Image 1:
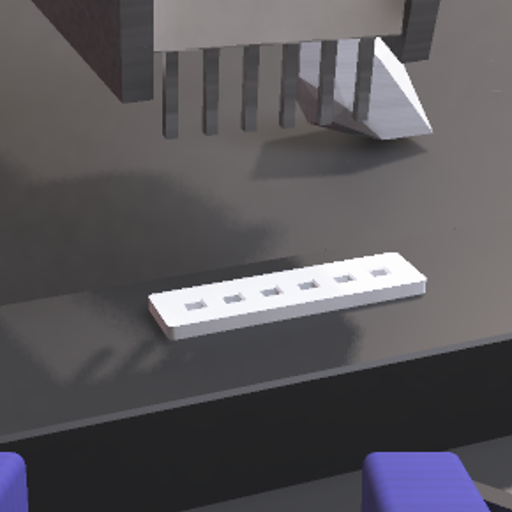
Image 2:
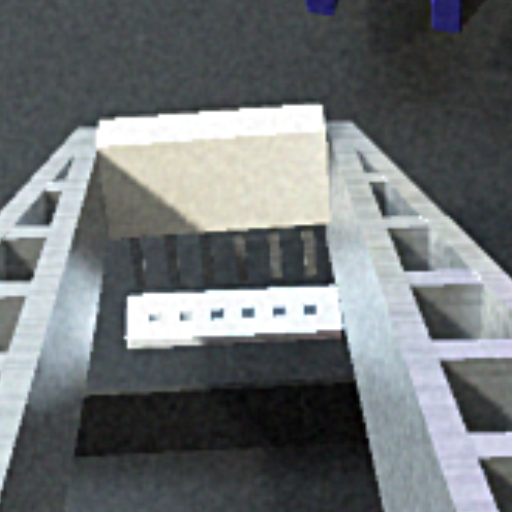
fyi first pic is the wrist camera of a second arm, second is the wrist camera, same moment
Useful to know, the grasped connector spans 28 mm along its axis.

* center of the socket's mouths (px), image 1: (288, 287)
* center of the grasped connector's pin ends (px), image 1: (267, 127)
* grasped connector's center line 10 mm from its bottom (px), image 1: (271, 47)
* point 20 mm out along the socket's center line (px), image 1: (288, 132)
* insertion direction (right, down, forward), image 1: [0.01, 0.82, 0.57]
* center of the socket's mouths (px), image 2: (233, 312)
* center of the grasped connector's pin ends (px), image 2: (225, 278)
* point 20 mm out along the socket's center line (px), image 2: (229, 220)
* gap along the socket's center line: 17.5 mm
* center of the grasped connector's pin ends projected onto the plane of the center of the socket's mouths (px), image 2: (229, 359)
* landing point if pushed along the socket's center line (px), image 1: (269, 257)
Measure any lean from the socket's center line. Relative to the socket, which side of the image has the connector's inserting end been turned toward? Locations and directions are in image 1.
Left
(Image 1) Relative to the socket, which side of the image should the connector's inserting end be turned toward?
Right
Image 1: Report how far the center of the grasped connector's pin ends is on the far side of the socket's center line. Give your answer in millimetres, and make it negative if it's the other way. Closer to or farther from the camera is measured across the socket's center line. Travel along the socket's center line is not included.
+9.3
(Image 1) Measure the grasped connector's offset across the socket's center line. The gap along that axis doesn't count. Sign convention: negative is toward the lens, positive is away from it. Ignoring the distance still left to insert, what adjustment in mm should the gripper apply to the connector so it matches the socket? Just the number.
-9.3
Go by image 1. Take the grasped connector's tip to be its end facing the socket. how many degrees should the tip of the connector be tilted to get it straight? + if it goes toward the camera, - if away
+2°
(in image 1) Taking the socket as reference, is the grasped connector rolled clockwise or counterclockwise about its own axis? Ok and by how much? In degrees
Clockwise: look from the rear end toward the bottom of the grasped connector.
clockwise, 1°
